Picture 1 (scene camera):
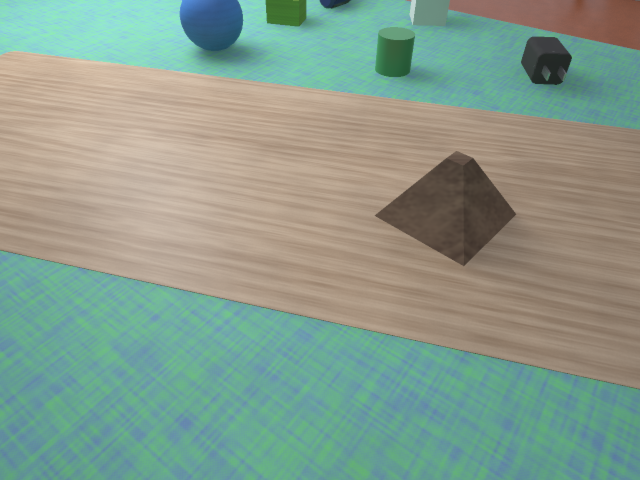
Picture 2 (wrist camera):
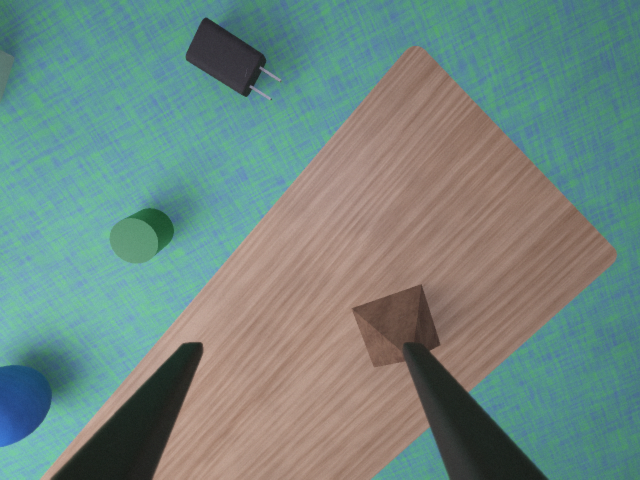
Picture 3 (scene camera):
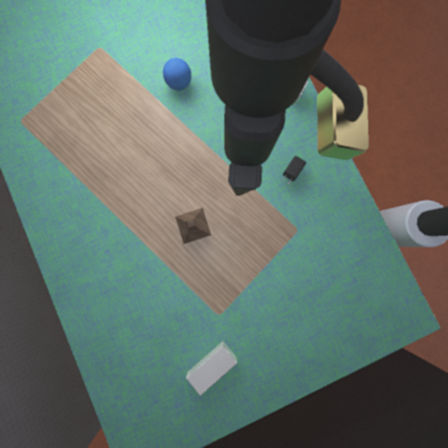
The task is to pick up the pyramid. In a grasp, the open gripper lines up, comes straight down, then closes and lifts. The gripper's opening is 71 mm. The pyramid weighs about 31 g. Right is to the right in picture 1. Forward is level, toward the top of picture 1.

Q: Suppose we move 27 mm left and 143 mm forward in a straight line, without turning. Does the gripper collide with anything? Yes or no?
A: No
